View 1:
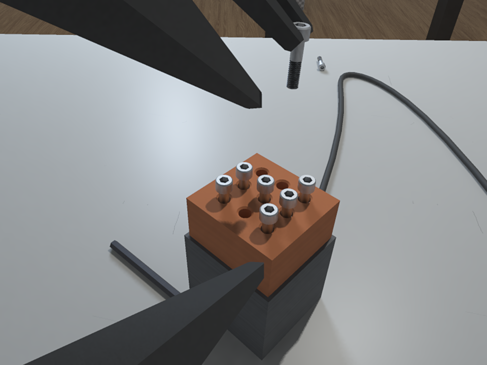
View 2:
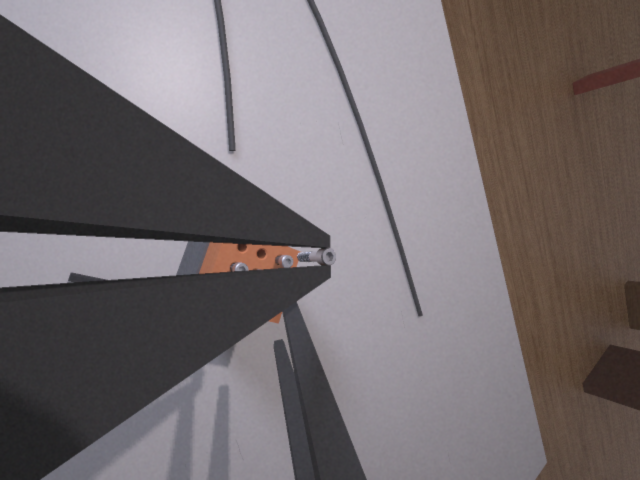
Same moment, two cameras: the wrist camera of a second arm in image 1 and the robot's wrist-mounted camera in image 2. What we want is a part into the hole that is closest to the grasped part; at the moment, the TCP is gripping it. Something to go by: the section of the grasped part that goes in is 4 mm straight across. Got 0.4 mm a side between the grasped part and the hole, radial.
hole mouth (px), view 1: (282, 184)
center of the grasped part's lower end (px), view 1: (292, 87)
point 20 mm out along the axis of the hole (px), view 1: (287, 141)
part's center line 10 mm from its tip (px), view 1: (296, 56)
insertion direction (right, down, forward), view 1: [-0.03, 0.76, 0.65]
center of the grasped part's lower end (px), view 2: (301, 257)
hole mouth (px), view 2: (261, 254)
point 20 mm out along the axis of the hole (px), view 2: (280, 256)
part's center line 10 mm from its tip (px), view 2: (315, 256)
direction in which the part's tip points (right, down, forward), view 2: [-0.53, 0.01, 0.85]
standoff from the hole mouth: 40 mm
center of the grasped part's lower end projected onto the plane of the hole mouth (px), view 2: (260, 251)
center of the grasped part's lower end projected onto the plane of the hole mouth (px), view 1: (281, 182)
